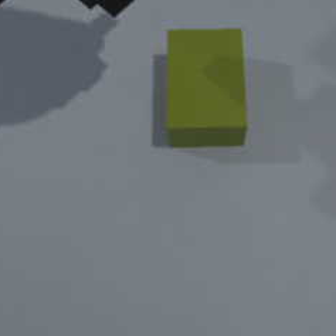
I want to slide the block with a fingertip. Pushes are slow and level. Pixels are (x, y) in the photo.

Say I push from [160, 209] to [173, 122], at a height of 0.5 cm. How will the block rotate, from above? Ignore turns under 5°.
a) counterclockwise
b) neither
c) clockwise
c
